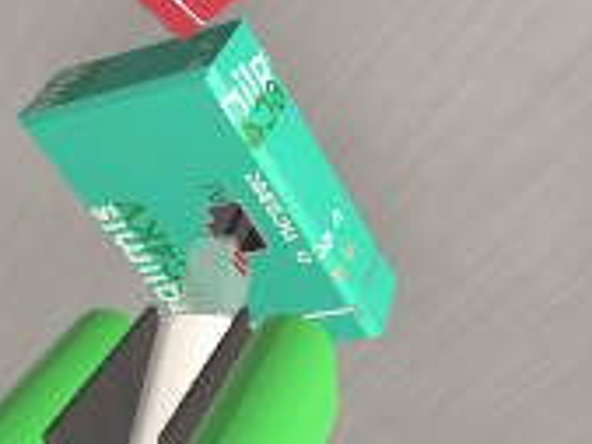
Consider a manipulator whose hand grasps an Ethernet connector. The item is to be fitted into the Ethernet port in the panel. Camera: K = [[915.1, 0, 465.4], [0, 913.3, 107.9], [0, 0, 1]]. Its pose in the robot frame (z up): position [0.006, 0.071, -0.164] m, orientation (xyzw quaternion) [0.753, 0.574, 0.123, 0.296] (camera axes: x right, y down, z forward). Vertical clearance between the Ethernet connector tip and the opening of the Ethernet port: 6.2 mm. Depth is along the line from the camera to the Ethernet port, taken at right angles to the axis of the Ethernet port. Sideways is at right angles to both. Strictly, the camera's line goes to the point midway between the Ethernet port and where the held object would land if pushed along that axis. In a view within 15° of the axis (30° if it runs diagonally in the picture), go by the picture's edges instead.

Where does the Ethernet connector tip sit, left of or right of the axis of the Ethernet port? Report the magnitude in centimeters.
0.0 cm
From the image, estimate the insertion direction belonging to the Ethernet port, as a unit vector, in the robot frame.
[0.00, 0.00, -1.00]
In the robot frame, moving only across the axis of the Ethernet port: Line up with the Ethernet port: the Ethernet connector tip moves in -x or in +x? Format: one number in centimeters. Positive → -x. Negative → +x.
0.0
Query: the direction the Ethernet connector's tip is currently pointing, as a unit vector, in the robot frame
[-0.29, -0.03, -0.96]
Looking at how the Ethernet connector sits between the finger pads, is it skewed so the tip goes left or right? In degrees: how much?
2 degrees left
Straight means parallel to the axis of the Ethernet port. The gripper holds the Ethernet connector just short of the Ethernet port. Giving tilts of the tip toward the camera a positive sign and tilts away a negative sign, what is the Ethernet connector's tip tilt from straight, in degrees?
+11°
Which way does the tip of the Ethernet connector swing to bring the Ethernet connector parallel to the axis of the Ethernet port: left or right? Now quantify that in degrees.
13 degrees right
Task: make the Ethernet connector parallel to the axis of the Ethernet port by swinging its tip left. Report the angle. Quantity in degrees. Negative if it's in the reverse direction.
-13
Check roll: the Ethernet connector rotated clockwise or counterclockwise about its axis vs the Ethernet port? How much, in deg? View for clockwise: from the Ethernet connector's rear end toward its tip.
19 degrees clockwise
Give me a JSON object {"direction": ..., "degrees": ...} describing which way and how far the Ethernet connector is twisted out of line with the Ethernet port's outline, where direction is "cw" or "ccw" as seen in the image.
{"direction": "cw", "degrees": 19}
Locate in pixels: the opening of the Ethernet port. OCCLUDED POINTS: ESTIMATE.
x=237, y=228
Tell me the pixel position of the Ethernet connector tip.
x=224, y=252
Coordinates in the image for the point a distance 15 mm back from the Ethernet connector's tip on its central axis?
x=207, y=332
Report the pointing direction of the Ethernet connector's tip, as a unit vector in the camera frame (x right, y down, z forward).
[0.03, -0.79, 0.62]
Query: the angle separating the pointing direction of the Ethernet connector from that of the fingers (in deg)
34
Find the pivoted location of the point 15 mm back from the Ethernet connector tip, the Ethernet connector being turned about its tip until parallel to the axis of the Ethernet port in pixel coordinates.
x=191, y=317
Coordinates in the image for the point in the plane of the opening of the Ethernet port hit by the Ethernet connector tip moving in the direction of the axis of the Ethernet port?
x=237, y=228
